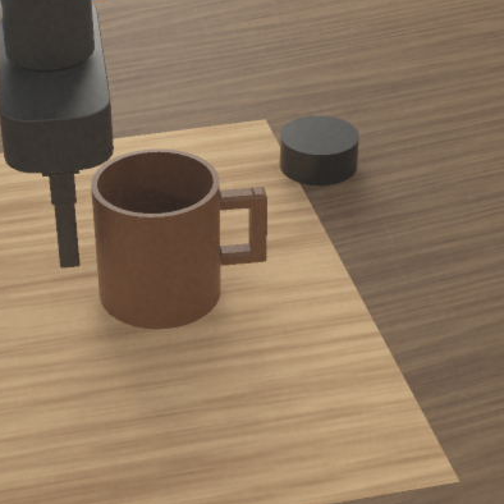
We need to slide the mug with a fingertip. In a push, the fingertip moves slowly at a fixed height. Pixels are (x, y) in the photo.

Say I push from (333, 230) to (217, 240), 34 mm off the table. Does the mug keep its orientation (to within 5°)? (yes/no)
yes
